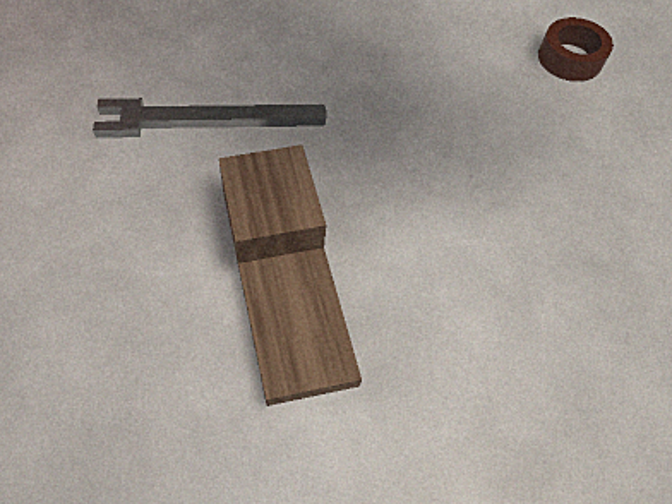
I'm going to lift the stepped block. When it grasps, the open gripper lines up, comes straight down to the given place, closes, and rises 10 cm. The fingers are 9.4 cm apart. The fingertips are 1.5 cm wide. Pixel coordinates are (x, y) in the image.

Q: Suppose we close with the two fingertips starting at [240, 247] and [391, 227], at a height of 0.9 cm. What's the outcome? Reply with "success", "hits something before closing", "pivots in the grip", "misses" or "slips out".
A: hits something before closing
